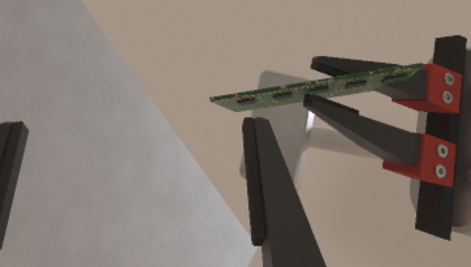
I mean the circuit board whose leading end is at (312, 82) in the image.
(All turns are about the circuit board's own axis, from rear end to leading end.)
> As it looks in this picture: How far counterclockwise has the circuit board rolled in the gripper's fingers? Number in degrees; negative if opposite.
23.4
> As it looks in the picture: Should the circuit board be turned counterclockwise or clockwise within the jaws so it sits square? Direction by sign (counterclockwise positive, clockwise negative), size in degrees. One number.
-23.4
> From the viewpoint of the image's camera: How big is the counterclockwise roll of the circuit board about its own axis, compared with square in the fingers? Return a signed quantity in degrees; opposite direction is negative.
23.4
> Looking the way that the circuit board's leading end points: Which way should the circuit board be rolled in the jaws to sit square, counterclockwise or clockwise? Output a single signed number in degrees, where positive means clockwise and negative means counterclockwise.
-23.4
